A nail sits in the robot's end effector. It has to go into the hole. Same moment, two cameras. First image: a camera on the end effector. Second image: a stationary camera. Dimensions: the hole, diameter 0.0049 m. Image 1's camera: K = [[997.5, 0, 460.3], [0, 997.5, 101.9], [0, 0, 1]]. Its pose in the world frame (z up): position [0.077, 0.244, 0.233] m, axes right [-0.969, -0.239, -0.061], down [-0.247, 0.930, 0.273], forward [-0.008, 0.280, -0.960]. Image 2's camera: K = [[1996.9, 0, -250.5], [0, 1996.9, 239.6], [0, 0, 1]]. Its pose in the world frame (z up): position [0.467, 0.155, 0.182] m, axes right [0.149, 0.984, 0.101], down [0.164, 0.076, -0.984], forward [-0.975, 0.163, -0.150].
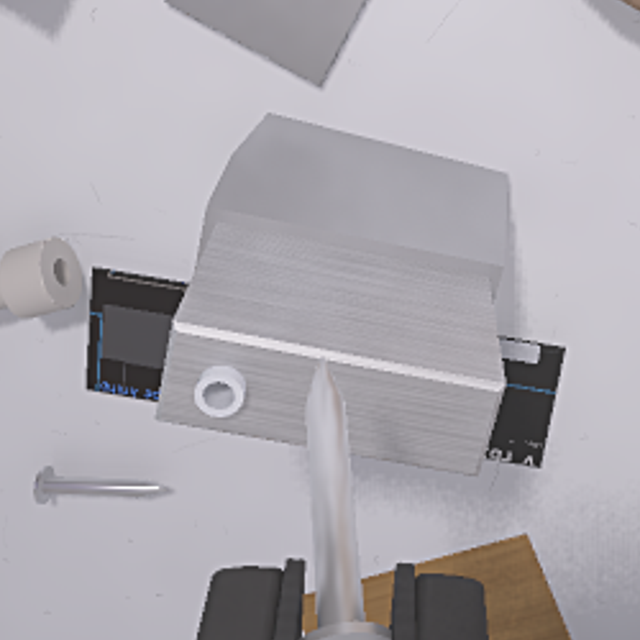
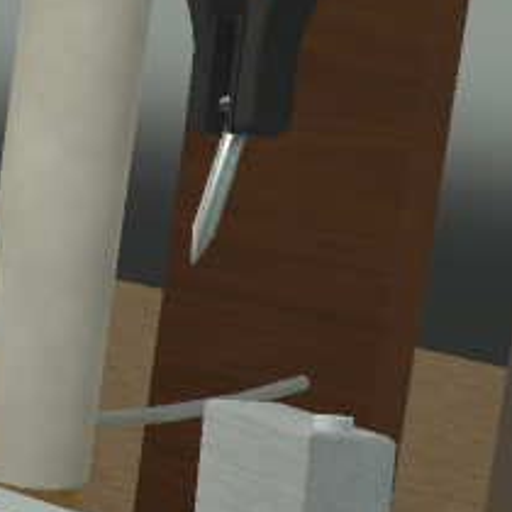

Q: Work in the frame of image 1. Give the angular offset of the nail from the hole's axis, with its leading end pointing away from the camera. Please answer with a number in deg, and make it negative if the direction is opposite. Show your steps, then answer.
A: Leading end at [321, 358]
30 mm back along its center line: [339, 604]
If it were straight, that would be at [294, 534]
The difference has a component of 76.9 px away from the camera
At about 8.66 px/mm, that's 76.9 / 8.66 = 8.9 mm
Its tail end leans asin(8.9 / 30) = 17° that way, so its leading end points towards the camera
So: -17
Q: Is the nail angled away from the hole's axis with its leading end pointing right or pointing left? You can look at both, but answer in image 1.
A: left
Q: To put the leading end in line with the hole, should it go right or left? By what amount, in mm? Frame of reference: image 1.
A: left, 12.3 mm
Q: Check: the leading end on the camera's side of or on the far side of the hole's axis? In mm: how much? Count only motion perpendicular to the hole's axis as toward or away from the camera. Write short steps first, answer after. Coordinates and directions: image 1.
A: Image 1: leading end at [321, 358], hole at [218, 395]
Image 2: leading end at [193, 262], hole at [334, 417]
Let g be the gap along the axis, d the offset away from image 1's camera, and s the offset to the right in image 1
s ≈ 12.3 mm
In image 1 it looks -7.2 mm out along the axis: 0.57 g + 0.82 d - 0.05 s = -7.2
In image 2 it looks 28.0 mm out along the axis: 1.0 g + 0.04 d + 0.09 s = 28.0
Solving: g = 28.0 mm, d = -27.5 mm
So: camera's side, 27.5 mm
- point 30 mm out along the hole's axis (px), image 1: [175, 533]
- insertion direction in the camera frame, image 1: [-0.05, -0.30, 0.95]
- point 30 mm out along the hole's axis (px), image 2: [348, 268]
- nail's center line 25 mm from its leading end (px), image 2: [229, 151]
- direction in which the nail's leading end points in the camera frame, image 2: [-0.34, 0.92, -0.21]
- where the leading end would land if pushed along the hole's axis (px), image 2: [180, 399]
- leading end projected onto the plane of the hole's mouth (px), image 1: [337, 255]
